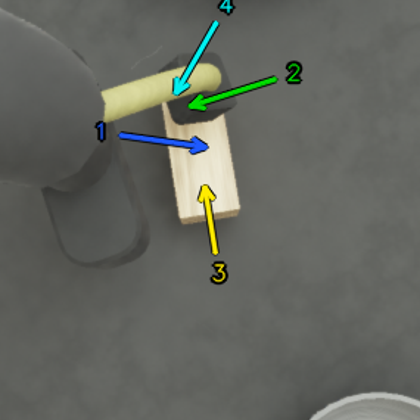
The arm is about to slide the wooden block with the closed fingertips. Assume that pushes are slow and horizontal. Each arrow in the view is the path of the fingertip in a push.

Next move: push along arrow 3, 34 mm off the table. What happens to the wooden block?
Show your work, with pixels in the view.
The push goes from (215, 252) to (204, 187).
In the view, it goes mostly up.
The center of mass is at (198, 146).
The push's line passes through the center of mass.
Pushing up, through the center of mass, slides it with almost no turn.
Answer: It slides along with almost no turn.
